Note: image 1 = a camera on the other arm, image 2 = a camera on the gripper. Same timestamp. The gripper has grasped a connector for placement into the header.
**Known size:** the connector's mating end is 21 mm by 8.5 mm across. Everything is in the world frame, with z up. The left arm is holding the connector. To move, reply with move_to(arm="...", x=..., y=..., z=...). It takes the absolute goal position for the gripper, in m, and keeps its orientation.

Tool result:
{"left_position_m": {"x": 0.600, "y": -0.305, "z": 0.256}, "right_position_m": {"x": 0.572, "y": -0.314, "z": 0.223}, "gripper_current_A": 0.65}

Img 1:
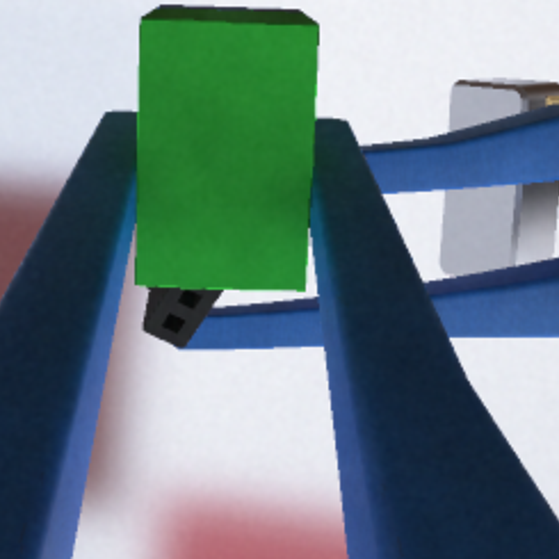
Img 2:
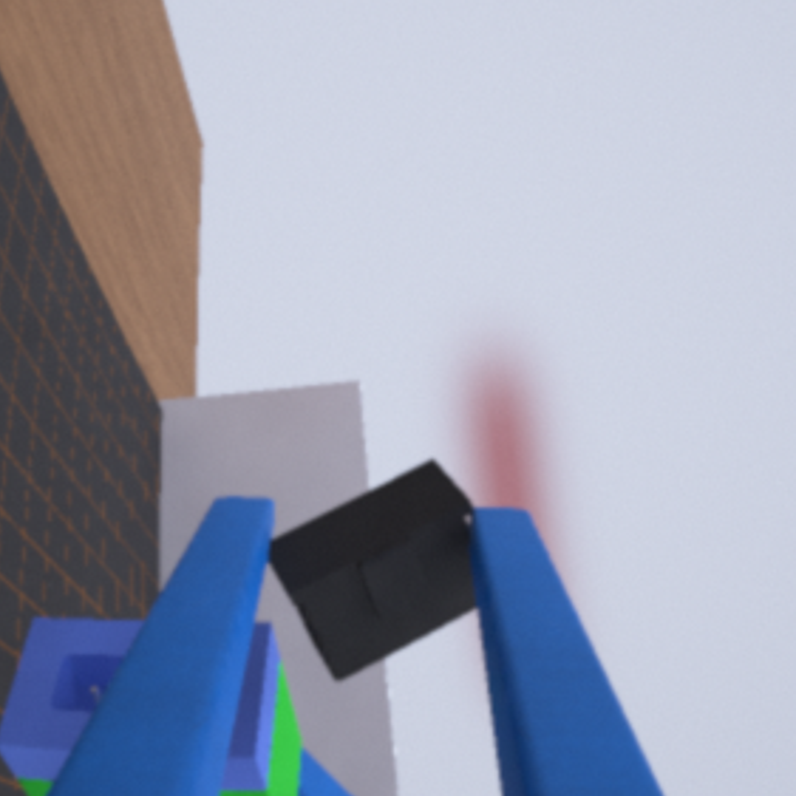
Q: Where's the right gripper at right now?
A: {"x": 0.572, "y": -0.314, "z": 0.223}

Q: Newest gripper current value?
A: 0.65 A
